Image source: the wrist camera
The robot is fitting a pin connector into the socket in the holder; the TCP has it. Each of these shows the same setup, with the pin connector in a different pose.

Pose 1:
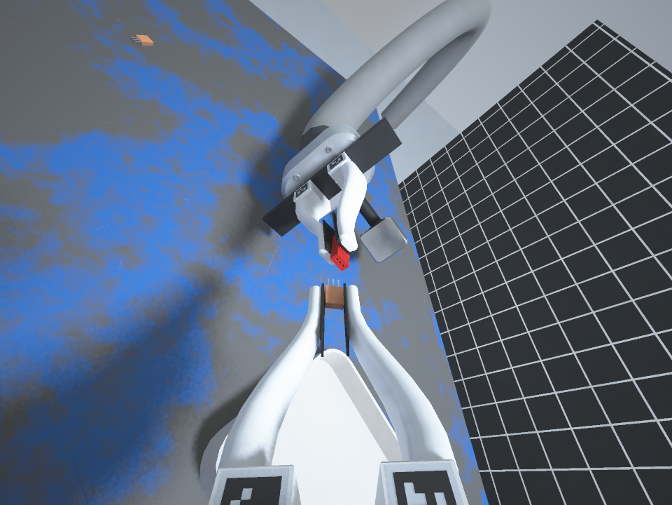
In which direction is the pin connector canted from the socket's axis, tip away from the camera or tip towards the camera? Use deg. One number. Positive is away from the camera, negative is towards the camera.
+1.2
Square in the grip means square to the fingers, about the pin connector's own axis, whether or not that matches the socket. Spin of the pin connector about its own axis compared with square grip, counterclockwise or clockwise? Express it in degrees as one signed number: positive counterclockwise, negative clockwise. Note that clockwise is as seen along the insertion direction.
-12.0

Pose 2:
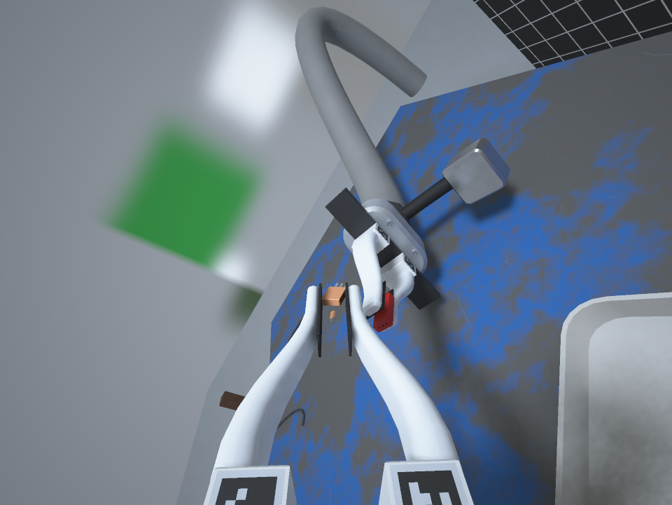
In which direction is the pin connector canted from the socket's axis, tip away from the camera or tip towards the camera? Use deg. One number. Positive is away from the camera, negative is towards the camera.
+9.7
